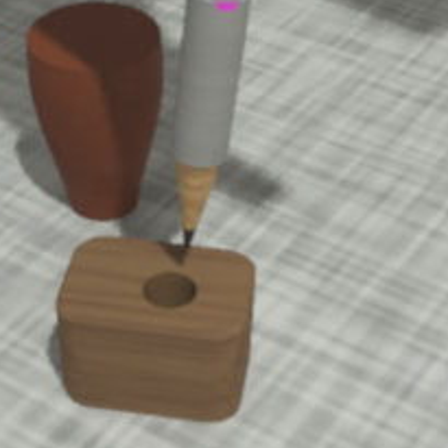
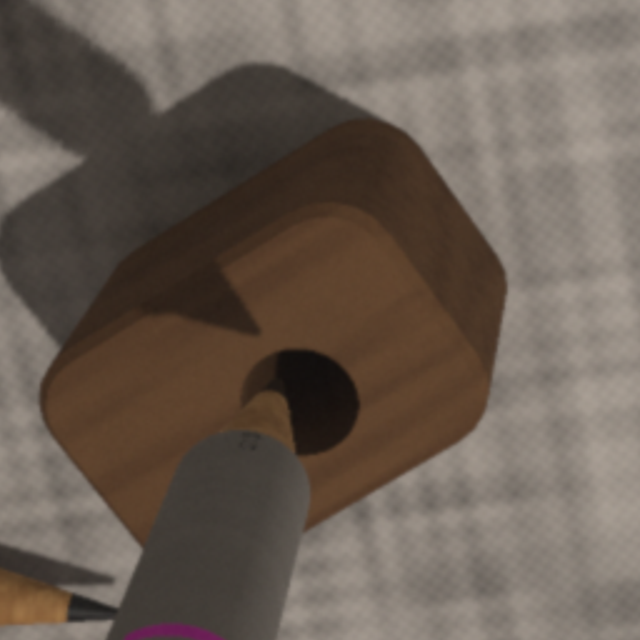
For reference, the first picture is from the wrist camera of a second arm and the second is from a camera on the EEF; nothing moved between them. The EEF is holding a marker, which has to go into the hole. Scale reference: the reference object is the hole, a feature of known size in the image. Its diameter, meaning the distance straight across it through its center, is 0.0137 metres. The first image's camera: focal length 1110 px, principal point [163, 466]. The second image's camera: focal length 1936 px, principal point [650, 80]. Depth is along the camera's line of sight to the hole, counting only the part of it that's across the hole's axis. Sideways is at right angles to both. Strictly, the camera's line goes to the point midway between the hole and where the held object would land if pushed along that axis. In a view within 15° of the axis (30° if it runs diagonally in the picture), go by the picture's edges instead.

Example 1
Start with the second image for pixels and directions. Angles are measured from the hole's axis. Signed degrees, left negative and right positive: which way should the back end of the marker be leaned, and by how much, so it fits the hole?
-2°
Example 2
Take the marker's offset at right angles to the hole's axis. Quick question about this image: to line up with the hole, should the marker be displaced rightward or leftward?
It should be displaced rightward.
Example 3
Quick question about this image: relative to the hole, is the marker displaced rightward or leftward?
It's displaced leftward.
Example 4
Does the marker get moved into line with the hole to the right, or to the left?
right
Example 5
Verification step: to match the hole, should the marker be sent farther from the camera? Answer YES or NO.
YES
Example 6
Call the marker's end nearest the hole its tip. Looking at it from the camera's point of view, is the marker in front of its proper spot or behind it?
front
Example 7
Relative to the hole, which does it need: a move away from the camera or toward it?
away
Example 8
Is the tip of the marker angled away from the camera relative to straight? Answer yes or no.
yes
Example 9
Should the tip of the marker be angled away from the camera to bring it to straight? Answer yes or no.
no
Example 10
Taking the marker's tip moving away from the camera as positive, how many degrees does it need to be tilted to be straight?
-5°
